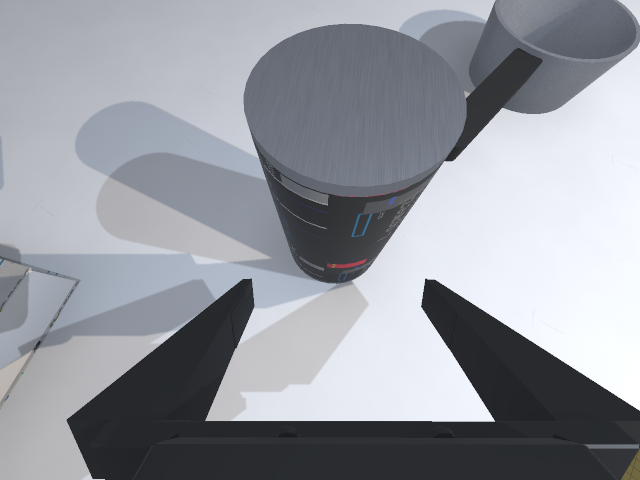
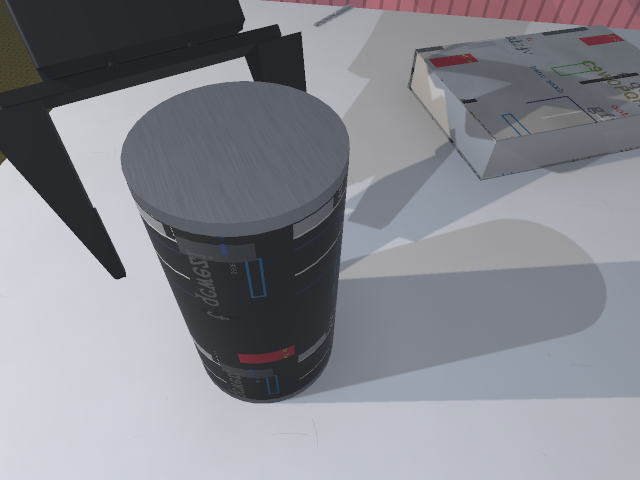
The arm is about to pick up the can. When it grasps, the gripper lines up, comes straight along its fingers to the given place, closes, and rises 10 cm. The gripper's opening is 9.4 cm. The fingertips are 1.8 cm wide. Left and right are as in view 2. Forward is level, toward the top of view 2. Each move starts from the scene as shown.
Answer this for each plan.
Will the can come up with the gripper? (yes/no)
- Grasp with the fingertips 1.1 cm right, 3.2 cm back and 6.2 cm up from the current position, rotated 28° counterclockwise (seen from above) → yes
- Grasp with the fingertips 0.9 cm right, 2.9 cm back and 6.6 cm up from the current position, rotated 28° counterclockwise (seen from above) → yes
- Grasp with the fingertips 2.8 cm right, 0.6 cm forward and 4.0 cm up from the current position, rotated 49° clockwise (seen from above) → no
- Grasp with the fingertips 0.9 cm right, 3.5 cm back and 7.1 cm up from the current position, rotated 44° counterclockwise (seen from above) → yes
